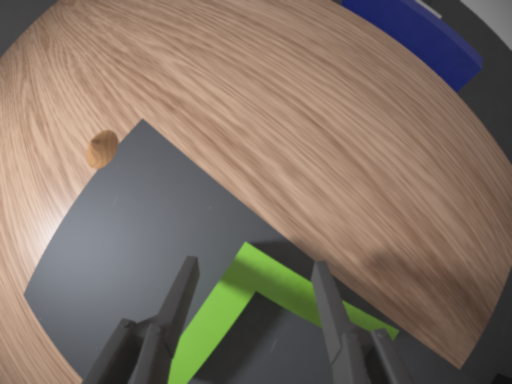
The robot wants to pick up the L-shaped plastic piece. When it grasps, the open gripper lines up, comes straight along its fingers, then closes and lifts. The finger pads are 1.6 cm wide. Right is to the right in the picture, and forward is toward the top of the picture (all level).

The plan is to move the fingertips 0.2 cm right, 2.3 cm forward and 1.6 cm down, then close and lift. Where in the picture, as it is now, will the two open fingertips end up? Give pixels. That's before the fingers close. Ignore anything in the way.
(208, 230) and (310, 234)

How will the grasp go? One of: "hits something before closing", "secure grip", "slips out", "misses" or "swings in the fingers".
slips out

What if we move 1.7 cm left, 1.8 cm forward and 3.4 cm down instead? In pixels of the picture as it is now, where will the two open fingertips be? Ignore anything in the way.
(188, 239) and (279, 243)
